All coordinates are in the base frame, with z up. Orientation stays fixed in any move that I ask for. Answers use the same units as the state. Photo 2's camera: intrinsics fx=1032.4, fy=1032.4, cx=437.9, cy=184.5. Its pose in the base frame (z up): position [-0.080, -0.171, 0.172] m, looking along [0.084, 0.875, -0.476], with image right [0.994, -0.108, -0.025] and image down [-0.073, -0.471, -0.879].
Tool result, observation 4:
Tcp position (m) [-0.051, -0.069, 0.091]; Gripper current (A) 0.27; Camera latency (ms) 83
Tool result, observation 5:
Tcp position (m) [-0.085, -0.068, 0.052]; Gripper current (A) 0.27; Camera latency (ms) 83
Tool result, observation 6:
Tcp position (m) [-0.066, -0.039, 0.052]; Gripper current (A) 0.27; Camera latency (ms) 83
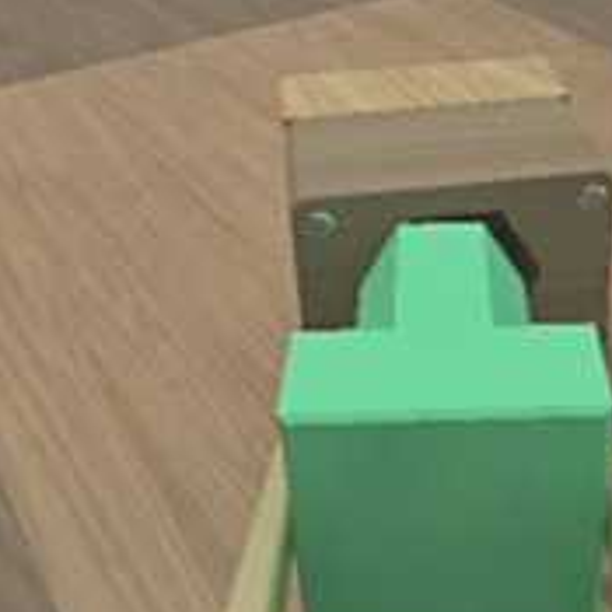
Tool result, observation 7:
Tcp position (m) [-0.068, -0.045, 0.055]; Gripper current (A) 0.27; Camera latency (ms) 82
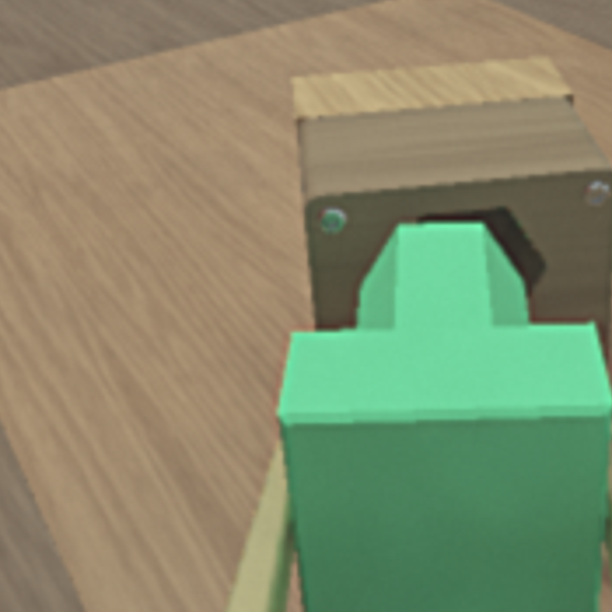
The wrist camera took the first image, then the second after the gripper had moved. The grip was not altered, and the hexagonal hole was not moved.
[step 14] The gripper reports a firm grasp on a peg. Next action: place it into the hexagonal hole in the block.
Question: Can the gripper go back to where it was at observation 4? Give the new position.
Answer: [-0.051, -0.069, 0.091]
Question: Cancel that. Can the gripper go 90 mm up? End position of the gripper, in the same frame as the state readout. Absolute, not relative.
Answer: [-0.068, -0.045, 0.145]
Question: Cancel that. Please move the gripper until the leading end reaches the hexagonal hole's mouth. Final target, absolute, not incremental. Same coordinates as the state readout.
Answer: [-0.062, -0.035, 0.050]
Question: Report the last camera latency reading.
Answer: 82 ms
